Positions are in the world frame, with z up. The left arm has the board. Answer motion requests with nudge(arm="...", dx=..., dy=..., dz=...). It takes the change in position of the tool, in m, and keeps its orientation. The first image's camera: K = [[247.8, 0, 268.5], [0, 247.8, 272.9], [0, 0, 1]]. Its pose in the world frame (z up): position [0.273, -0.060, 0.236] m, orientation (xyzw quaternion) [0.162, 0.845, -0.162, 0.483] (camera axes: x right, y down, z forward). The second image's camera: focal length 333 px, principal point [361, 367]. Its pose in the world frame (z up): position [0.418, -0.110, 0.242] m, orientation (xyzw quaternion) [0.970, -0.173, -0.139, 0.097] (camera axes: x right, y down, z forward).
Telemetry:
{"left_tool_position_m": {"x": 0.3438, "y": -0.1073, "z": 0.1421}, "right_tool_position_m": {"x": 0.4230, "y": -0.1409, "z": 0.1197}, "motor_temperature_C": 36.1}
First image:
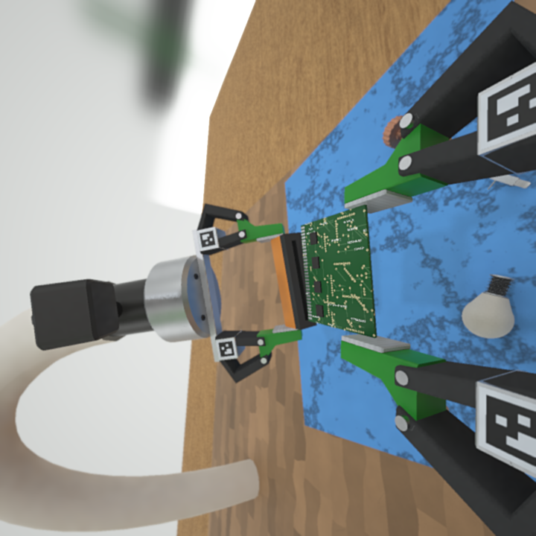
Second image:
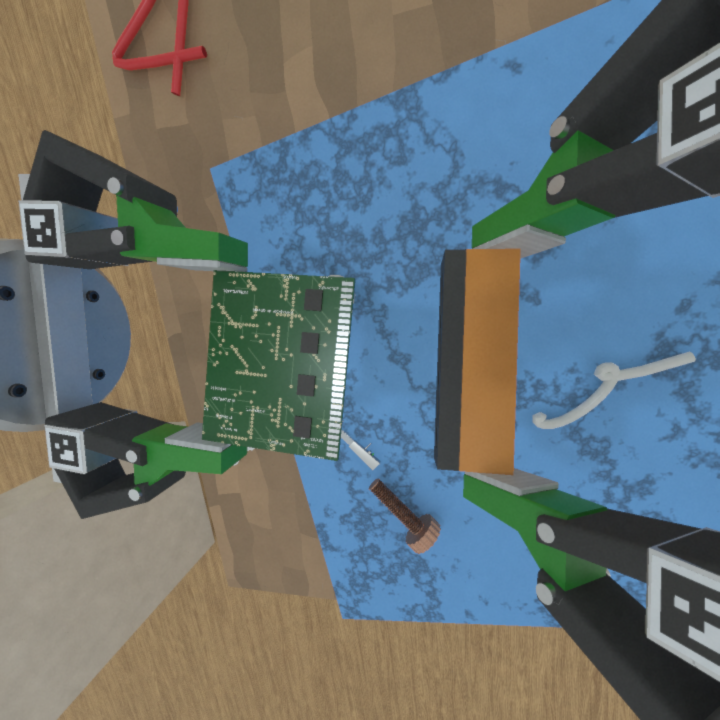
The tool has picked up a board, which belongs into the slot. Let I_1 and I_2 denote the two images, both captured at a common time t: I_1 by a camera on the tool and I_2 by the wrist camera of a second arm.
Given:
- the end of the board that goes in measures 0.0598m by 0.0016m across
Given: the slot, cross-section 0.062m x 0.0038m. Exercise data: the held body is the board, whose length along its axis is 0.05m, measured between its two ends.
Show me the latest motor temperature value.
36.1 C
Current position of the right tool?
{"x": 0.4230, "y": -0.1409, "z": 0.1197}
